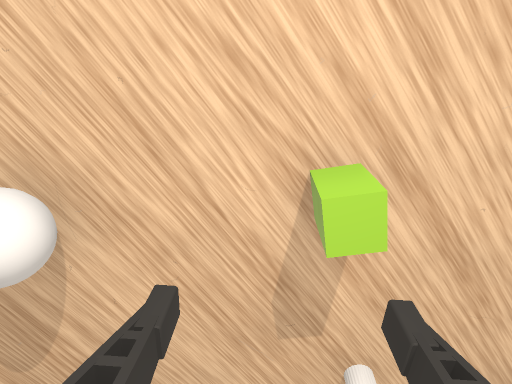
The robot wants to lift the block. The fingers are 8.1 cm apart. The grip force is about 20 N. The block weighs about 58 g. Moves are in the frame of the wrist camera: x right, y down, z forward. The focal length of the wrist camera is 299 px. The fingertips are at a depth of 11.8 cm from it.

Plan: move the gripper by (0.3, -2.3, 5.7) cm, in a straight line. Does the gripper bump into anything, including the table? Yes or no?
Yes

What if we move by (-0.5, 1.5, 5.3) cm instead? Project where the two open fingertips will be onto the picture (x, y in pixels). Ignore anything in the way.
(194, 293) and (336, 302)

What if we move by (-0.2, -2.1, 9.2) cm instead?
(209, 224) and (324, 231)
